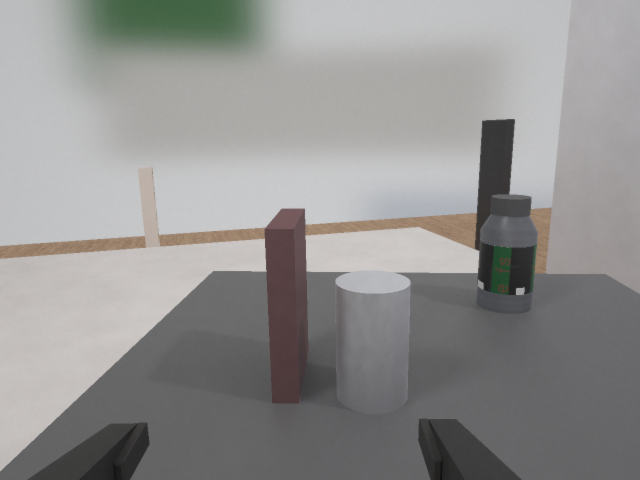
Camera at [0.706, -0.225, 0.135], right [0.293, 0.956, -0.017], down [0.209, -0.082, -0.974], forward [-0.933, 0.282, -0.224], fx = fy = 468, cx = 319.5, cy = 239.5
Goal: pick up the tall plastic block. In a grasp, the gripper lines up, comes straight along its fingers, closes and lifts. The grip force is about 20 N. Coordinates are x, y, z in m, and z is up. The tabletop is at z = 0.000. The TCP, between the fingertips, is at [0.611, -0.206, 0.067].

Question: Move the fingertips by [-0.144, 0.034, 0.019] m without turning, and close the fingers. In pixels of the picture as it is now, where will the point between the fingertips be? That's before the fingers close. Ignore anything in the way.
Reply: [285, 227]

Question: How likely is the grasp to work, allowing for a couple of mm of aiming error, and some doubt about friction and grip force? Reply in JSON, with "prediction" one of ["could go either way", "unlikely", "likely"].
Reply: {"prediction": "likely"}

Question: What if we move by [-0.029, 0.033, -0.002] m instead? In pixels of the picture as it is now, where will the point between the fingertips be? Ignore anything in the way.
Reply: [366, 360]

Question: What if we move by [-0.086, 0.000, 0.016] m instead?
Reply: [234, 268]

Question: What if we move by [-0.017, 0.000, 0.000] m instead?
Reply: [269, 394]
